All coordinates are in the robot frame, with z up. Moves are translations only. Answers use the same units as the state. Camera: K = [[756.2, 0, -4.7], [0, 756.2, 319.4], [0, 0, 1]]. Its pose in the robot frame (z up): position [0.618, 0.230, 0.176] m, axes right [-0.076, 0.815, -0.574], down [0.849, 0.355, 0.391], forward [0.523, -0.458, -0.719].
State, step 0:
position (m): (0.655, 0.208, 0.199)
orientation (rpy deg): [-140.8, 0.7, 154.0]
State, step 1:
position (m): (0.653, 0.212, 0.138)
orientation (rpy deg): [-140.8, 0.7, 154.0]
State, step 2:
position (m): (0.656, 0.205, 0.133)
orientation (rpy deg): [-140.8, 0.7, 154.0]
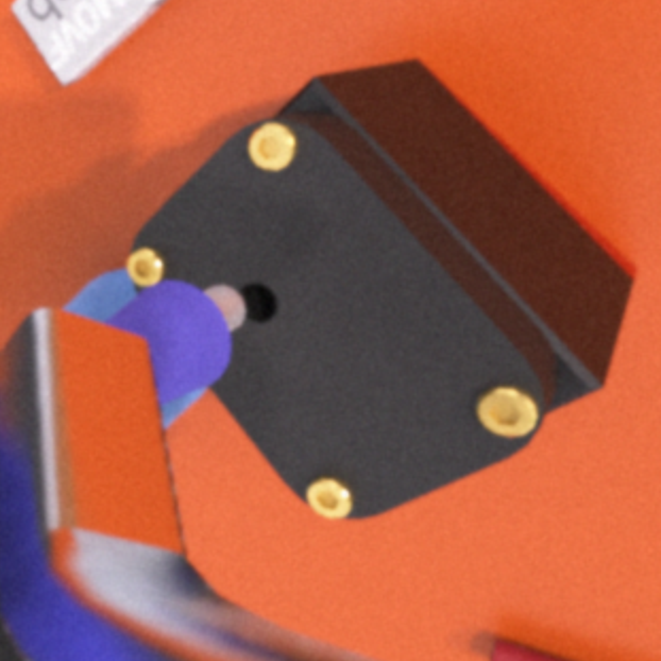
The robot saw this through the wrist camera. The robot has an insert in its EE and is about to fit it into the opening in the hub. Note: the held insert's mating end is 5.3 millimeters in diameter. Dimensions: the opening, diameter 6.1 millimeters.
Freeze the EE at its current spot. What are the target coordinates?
(0.656, 0.205, 0.133)

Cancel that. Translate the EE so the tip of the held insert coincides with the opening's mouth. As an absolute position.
(0.668, 0.203, 0.107)

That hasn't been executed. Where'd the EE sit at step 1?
(0.653, 0.212, 0.138)
